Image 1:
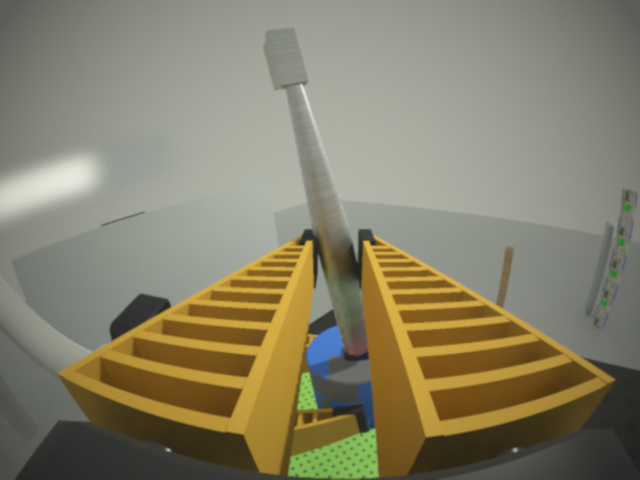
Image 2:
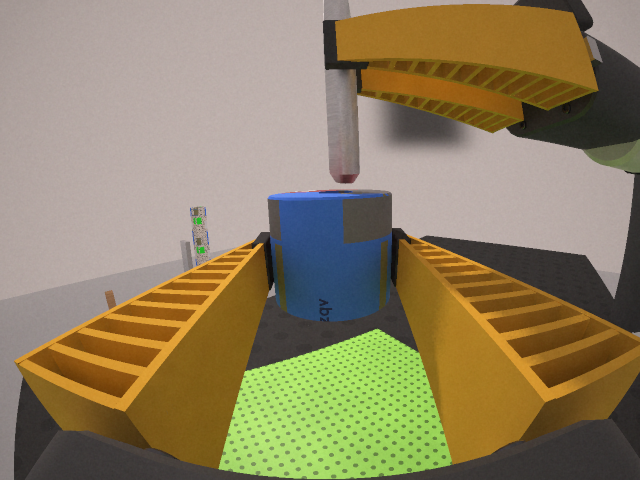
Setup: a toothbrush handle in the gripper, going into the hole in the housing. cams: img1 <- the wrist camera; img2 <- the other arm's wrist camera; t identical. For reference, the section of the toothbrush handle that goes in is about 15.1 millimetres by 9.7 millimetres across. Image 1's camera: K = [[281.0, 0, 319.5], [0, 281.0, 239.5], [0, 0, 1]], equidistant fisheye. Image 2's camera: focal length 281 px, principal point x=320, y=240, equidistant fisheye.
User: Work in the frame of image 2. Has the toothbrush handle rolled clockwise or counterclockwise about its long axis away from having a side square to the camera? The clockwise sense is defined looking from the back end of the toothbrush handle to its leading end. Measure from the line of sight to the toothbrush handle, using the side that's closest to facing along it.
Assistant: Counterclockwise
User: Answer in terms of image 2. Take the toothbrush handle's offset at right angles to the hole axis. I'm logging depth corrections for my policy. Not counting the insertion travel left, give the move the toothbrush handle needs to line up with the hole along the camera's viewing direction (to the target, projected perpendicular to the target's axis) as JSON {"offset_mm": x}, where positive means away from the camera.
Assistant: {"offset_mm": -1.0}
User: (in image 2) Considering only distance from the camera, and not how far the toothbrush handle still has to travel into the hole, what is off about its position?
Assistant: It is too far from the camera
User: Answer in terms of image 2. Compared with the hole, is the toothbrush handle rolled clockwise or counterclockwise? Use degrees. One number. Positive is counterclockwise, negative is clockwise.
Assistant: +26.6
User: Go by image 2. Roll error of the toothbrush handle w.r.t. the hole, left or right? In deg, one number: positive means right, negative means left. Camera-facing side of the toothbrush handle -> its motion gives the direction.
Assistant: +26.6
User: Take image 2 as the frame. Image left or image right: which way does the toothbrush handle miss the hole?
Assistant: Image right
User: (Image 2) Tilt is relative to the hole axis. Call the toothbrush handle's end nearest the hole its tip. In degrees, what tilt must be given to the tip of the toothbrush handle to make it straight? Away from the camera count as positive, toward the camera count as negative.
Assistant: -6.8°
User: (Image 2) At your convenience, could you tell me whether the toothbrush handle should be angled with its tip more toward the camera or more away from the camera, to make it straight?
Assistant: Toward
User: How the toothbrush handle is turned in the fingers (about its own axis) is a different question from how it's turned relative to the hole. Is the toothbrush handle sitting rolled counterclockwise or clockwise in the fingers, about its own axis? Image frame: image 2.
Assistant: Counterclockwise
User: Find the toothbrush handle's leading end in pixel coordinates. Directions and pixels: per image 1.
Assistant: x=360, y=350
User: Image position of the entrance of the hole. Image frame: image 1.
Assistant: x=358, y=351
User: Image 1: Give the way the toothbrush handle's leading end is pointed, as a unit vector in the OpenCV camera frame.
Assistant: [0.24, 0.92, 0.30]
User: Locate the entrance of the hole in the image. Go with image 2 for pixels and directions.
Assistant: x=335, y=192
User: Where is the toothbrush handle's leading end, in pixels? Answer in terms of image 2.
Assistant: x=344, y=182
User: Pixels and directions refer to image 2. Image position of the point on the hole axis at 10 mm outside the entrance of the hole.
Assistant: x=334, y=167
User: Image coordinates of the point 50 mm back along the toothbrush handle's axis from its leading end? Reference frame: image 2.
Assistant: x=339, y=61
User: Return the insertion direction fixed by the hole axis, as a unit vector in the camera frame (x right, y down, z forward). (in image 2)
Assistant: [0.04, 0.97, 0.22]
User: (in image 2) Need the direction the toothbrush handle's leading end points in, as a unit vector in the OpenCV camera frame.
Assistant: [0.05, 0.94, 0.34]
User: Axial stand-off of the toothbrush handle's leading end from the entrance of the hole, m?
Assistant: 0.0039 m
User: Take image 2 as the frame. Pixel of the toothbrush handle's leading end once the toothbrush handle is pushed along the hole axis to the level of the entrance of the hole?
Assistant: x=344, y=191
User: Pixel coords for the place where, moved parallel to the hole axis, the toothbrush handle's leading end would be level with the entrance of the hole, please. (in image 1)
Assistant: x=360, y=356
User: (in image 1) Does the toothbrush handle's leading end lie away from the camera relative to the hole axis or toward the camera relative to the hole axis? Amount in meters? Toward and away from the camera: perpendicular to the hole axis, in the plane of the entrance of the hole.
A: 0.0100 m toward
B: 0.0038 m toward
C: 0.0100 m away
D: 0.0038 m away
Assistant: B
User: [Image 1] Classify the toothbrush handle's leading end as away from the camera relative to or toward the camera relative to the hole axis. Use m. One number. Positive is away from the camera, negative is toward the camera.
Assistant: -0.0038
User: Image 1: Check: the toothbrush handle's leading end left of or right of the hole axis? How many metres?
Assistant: Right, 0.0009 m
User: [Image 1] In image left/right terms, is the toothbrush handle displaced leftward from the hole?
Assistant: No
